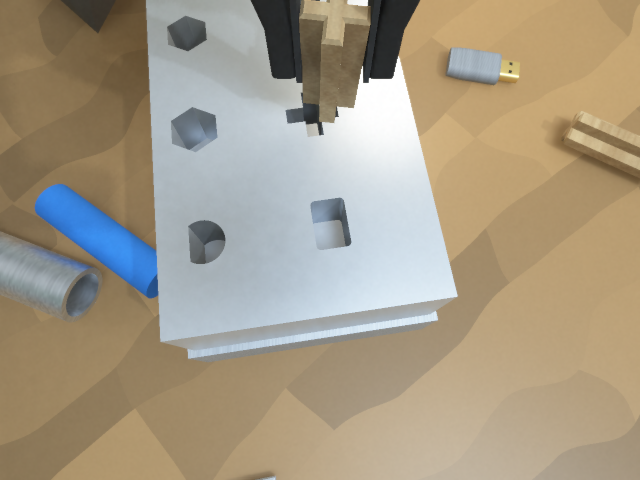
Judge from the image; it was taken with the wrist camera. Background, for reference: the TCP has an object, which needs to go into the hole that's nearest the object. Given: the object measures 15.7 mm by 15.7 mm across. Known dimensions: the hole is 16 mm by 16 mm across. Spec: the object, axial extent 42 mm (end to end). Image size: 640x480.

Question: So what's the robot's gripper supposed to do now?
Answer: Swing the object's rear end 8 degrees farther from the camera, pivoting on its tip. Roll it 15 degrees counterclockwise, as seen from its rear end. Shift the object 5 mm left and 4 mm closer to the camera. Then guide it straight in.

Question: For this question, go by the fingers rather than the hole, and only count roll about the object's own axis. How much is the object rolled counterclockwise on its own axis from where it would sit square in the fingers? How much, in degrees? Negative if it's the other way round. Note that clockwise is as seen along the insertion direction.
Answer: -5

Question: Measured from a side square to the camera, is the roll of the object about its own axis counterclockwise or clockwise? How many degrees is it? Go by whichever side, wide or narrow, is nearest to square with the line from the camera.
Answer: clockwise, 2 degrees
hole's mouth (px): (312, 113)
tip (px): (329, 99)
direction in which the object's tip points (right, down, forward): [-0.01, 0.16, 0.99]
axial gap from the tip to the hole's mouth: 1 mm
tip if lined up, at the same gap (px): (312, 111)
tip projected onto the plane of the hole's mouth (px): (329, 102)
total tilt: 8 degrees
